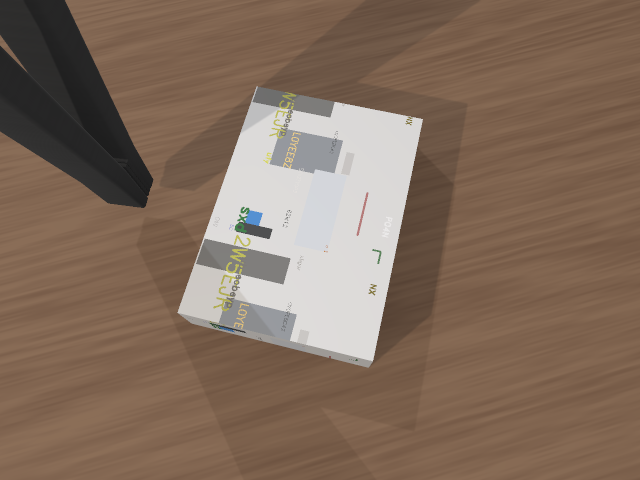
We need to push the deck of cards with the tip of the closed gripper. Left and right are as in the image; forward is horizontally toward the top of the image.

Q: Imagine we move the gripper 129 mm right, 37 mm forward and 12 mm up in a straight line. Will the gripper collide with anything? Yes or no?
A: Yes
